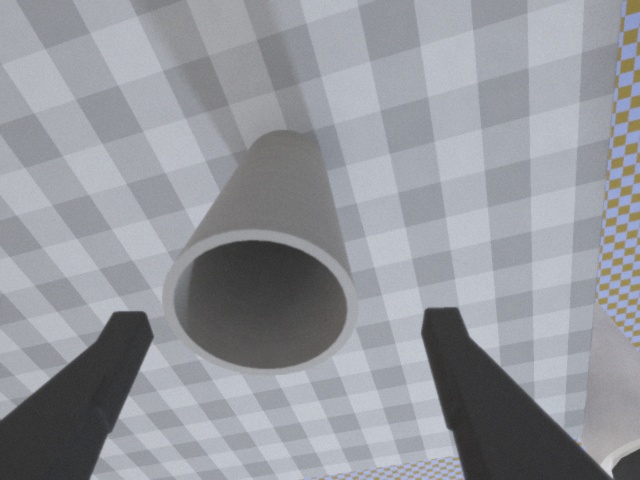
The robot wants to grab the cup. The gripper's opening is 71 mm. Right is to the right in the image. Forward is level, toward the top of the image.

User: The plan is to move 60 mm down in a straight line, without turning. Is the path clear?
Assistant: No
